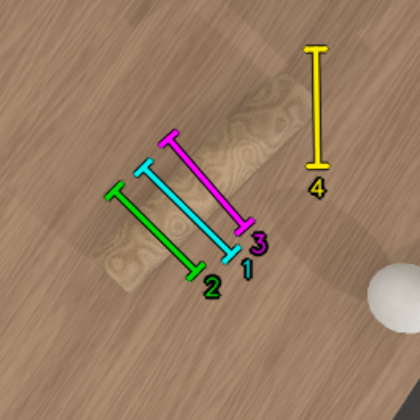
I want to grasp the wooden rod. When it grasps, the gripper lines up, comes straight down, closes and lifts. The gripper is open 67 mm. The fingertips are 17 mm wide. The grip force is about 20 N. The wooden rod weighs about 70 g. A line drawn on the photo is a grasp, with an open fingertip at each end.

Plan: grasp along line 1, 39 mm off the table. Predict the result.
The fingers miss it, and close on air.
